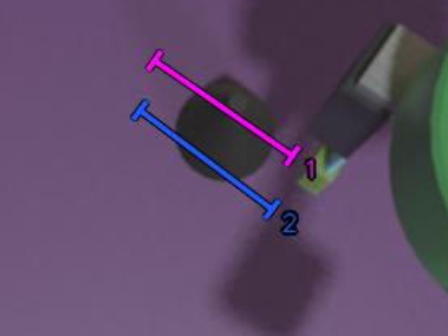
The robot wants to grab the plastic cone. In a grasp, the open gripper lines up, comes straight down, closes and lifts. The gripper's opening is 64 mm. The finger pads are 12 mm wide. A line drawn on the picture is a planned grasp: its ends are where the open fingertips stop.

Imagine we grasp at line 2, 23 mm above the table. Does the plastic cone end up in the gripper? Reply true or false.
false
